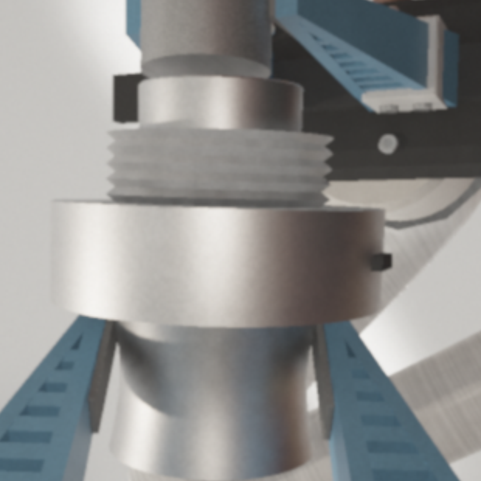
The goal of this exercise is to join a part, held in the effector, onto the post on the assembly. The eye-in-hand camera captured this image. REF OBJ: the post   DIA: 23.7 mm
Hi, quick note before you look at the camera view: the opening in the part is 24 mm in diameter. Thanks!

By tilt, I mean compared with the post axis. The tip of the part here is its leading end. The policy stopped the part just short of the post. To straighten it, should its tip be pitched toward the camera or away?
Its tip should be pitched away from the camera.
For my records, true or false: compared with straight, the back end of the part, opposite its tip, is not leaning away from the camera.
False
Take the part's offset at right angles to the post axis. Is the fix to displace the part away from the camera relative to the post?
Yes
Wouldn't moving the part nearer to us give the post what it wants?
No
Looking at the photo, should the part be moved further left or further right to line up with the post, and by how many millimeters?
Further left, 2.9 mm
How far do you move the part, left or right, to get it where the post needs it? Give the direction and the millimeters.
2.9 mm left
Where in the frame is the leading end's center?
(221, 86)
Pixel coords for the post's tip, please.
(205, 72)
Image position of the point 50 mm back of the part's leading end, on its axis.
(213, 370)
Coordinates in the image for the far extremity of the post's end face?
(205, 88)
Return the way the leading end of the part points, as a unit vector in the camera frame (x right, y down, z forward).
[0.03, -0.99, -0.15]
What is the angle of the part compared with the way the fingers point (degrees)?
64°
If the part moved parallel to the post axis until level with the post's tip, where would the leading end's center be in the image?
(221, 60)
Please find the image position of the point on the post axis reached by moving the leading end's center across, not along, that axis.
(204, 96)
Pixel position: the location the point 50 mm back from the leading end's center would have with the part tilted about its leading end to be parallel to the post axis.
(213, 375)
